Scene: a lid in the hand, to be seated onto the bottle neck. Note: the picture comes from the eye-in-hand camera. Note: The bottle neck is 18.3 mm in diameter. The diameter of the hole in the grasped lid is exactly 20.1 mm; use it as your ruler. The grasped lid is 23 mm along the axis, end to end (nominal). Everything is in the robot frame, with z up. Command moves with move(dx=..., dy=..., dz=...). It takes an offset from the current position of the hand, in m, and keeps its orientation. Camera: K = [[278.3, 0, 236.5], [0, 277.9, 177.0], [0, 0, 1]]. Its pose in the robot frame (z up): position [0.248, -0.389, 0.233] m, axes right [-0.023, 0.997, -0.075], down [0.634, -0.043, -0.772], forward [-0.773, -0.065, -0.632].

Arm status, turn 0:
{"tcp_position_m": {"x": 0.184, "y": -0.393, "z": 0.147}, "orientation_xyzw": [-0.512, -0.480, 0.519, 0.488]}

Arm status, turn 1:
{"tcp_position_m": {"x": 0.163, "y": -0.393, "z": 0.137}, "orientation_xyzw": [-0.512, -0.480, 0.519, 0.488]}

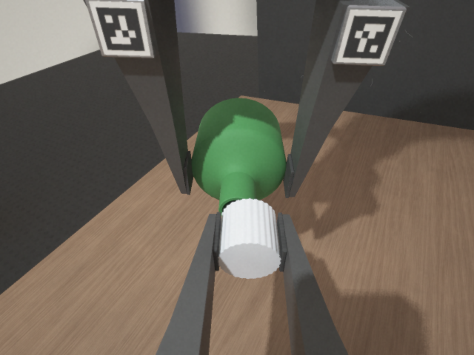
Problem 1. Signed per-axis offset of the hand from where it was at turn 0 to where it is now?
{"x": -0.021, "y": 0.000, "z": -0.010}

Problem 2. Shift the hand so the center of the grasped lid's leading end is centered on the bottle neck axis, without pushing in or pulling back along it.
move(dx=0.000, dy=-0.005, dz=0.000)

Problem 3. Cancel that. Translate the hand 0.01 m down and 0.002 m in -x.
move(dx=-0.002, dy=0.000, dz=-0.010)
